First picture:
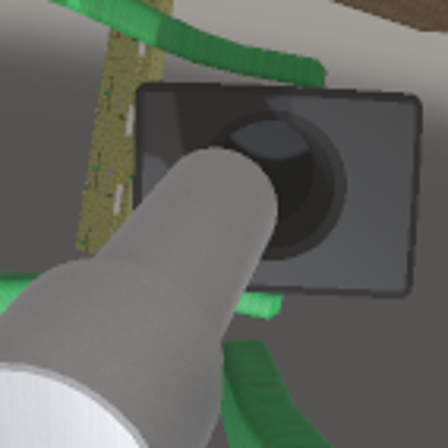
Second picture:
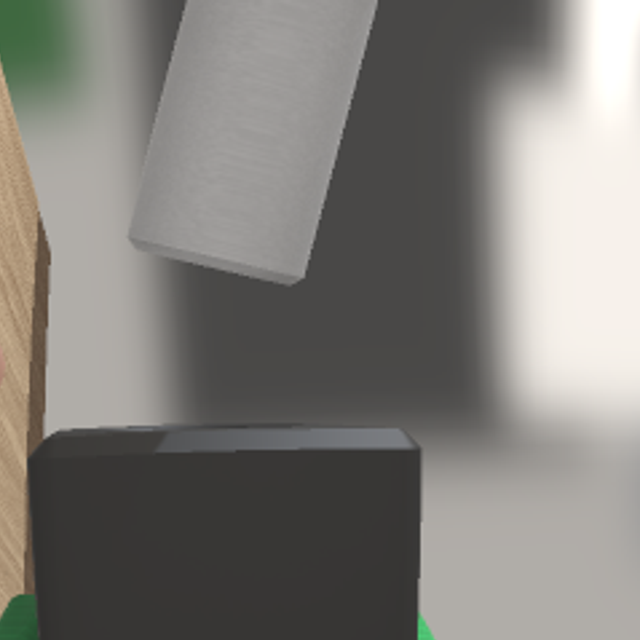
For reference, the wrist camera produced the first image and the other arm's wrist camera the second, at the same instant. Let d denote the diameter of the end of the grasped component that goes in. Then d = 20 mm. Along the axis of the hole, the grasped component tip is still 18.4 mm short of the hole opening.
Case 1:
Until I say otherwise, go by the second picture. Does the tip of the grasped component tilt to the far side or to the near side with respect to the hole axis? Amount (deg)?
Far side, 11°
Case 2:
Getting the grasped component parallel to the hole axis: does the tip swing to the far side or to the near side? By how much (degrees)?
Near side, 11°
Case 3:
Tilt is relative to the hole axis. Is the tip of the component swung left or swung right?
It's swung left.
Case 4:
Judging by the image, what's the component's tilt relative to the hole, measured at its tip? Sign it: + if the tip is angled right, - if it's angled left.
-15°
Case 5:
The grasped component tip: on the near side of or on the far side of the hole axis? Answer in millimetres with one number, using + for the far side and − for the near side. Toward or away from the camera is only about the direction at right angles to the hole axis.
-10
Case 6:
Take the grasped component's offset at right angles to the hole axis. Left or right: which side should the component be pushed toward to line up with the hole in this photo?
left
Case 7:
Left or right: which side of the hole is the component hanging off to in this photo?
right
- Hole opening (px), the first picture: [272, 186]
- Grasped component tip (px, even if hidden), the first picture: [219, 203]
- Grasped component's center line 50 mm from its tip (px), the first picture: [135, 332]
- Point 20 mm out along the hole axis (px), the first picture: [280, 196]
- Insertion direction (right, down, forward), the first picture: [0.12, -0.28, 0.95]
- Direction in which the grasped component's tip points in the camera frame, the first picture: [0.33, -0.48, 0.81]
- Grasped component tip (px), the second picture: [213, 266]
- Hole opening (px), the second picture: [190, 427]
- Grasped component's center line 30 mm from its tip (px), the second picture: [277, 17]
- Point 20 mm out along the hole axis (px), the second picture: [186, 267]
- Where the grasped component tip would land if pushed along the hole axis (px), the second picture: [217, 427]
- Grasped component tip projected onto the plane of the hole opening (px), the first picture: [217, 193]
